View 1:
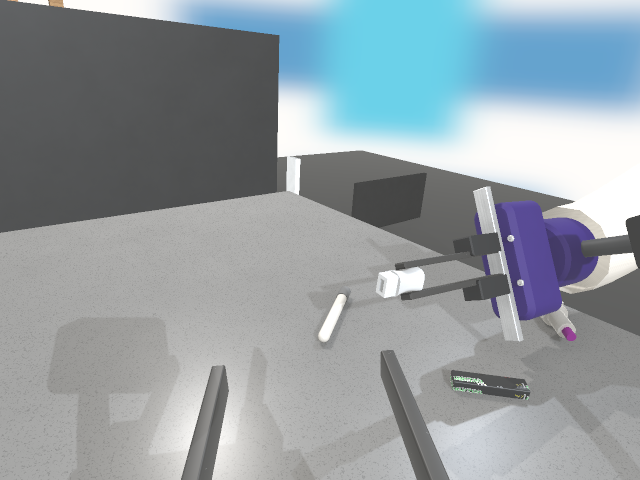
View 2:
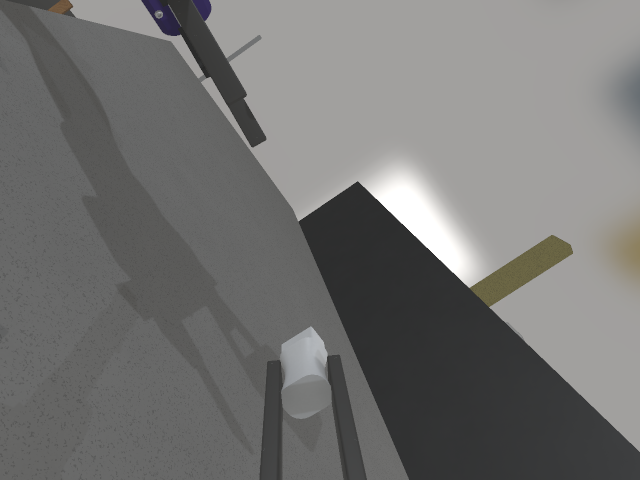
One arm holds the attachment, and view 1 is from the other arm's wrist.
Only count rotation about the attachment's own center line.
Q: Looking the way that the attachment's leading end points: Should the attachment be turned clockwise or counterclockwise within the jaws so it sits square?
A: clockwise
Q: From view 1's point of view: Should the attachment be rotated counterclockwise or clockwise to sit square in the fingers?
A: counterclockwise
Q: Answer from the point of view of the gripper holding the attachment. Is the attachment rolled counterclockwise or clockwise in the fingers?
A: counterclockwise
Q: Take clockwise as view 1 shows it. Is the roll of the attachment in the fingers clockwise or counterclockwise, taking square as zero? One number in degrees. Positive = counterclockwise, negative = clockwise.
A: -30.4
